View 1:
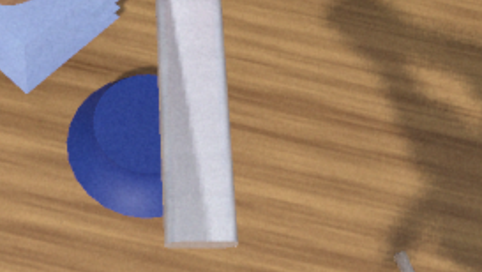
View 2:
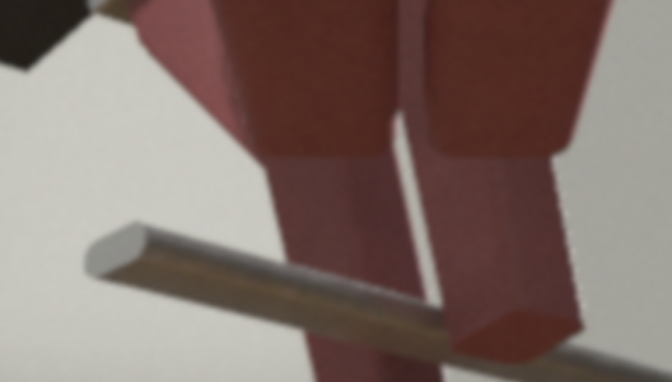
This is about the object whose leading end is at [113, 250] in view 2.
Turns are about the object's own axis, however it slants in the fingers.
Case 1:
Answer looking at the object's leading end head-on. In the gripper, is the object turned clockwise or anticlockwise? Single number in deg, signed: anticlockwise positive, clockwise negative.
-7
